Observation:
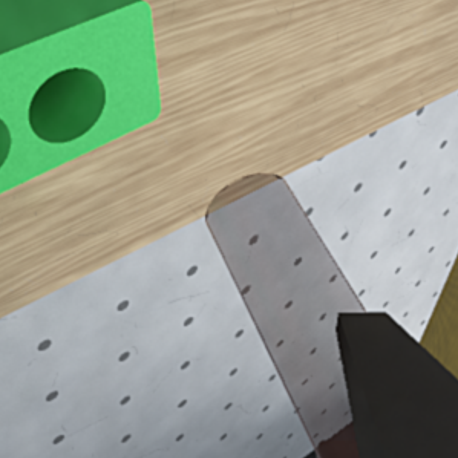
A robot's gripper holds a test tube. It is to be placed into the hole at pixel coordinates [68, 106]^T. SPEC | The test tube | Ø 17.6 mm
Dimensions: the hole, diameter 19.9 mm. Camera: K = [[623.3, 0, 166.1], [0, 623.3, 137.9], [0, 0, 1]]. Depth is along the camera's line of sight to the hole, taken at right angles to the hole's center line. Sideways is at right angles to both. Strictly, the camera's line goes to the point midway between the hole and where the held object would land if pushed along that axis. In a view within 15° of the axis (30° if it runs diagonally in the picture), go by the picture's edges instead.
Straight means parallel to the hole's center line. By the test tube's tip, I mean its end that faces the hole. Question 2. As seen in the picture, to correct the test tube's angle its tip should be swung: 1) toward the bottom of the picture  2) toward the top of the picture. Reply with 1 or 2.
1
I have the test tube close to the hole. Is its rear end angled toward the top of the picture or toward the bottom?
Bottom
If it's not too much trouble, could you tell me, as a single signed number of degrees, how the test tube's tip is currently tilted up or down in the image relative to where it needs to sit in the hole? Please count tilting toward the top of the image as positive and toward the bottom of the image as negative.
+17°
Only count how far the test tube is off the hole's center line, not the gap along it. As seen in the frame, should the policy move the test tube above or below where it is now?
Below
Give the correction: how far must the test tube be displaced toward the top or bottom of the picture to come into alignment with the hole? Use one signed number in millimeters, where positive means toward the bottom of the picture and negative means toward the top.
+11.6 mm
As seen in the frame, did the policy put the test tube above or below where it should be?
Above
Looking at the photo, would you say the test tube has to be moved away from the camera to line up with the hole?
No
